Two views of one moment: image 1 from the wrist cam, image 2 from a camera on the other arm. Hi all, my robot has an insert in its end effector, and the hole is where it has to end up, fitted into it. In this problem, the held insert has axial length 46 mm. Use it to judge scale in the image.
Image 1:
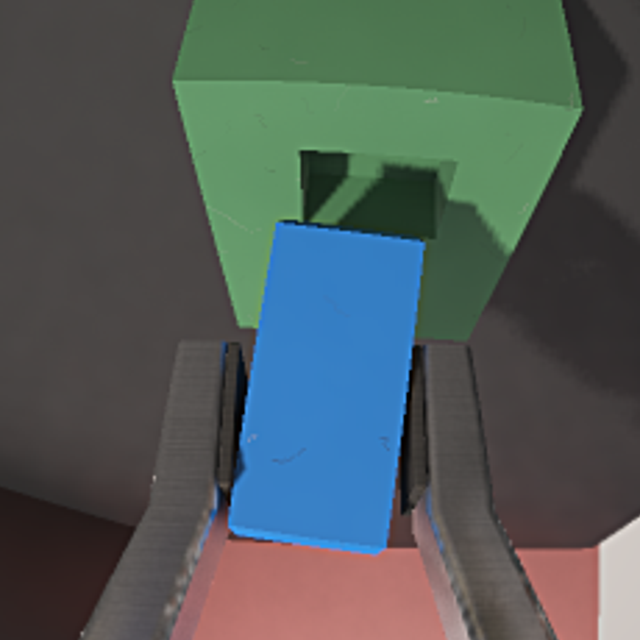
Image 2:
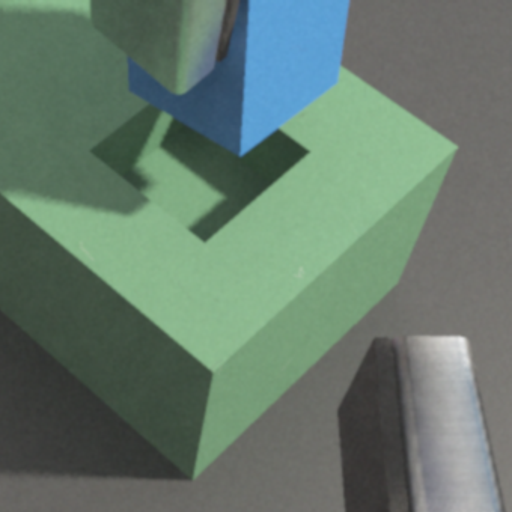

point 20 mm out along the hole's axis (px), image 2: (211, 58)
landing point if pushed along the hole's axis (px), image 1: (353, 190)
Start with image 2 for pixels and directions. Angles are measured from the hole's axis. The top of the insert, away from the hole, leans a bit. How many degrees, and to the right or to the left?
5° to the left
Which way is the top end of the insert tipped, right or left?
It's tipped left.
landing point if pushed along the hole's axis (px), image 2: (224, 145)
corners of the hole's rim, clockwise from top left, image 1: (299, 150), (458, 161), (435, 239), (303, 230)
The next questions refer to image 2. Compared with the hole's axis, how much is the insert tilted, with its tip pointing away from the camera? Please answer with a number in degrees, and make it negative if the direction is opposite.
-9
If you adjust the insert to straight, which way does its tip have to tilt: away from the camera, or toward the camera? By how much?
Away from the camera, 9 degrees
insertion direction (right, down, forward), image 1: [0.06, -0.95, 0.30]
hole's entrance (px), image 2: (200, 151)
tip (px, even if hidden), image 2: (232, 93)
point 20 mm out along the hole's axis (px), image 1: (369, 303)
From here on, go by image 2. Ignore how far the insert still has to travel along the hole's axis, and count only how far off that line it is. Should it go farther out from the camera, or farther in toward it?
Farther in toward the camera, 1.8 mm.
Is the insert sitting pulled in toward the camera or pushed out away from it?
Pushed out away from the camera, 1.8 mm.
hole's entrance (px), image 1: (374, 197)
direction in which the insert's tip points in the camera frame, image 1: [0.14, -0.98, 0.15]
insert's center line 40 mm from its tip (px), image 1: (313, 500)
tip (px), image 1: (349, 249)
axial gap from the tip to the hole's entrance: 11.6 mm
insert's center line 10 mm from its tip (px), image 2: (235, 35)
